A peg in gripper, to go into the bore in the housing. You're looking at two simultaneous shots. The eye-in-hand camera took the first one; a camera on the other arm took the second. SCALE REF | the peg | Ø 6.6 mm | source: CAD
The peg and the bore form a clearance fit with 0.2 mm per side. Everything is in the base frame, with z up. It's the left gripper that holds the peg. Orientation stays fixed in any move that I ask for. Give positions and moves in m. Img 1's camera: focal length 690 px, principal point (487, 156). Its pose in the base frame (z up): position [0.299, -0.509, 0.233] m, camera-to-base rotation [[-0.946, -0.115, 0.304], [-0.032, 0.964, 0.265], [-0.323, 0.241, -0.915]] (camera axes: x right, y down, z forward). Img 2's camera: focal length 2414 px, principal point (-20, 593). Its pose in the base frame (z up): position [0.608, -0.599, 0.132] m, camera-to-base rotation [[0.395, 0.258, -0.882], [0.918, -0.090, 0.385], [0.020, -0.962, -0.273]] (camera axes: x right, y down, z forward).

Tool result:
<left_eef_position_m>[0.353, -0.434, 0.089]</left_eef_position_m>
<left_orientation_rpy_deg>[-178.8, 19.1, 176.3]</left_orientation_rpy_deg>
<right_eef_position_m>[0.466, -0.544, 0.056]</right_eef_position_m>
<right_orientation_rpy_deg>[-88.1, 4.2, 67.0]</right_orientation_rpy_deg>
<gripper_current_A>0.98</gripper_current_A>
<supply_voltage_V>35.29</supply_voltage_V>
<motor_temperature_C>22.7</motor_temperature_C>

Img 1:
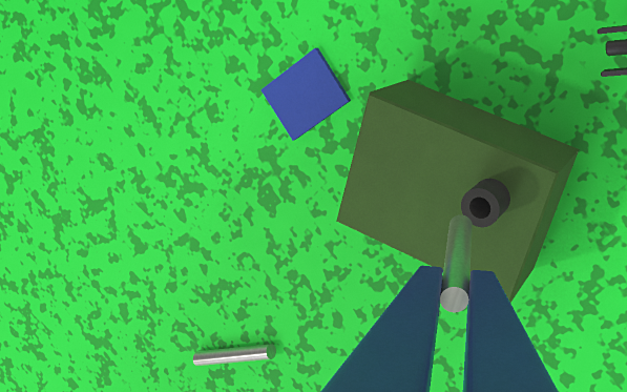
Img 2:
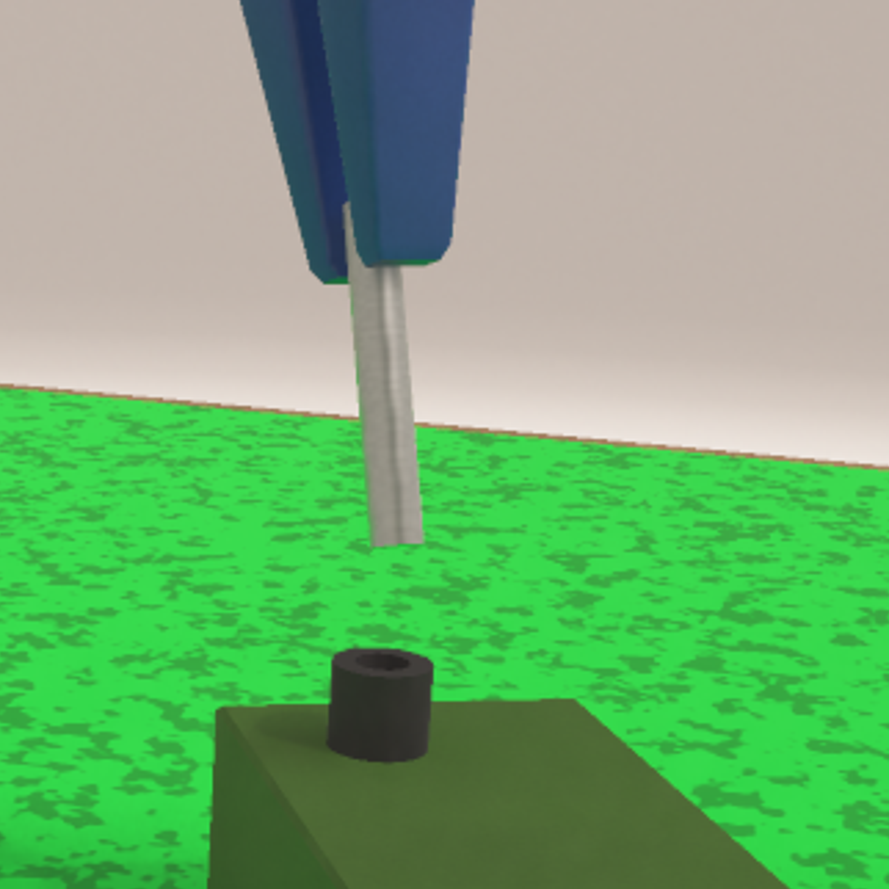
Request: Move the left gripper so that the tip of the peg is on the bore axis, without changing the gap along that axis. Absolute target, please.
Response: [0.352, -0.435, 0.089]

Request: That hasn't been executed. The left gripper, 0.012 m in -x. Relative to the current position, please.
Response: [-0.012, 0.000, 0.000]
